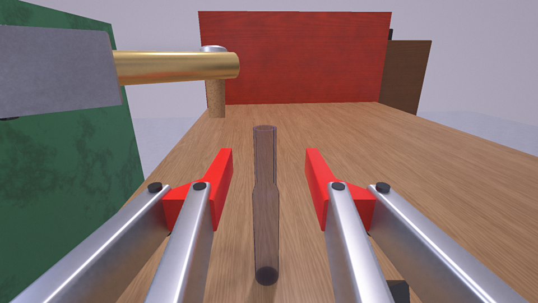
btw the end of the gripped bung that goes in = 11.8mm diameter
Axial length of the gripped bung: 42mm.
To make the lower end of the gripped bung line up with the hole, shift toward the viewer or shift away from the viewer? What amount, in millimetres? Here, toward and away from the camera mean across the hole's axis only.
Unclear from this view: probably between 3 mm toward and 7 mm away. I'd look again from closer, or from another side.
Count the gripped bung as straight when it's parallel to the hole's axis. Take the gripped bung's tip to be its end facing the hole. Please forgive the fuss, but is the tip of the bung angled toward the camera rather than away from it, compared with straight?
Yes
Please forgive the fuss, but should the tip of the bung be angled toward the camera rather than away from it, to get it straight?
No
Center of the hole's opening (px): (264, 127)
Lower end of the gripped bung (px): (217, 117)
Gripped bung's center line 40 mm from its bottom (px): (213, 51)
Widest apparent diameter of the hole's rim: 18 px
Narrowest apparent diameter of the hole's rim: 5 px
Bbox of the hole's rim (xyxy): [255, 125, 274, 130]
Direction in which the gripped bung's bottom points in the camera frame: [0.02, 0.98, 0.18]
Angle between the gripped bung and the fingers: 96.7°
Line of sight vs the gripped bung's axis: 88.1°
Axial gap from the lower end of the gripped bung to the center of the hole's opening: 8 mm
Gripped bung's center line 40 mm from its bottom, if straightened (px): (211, 50)
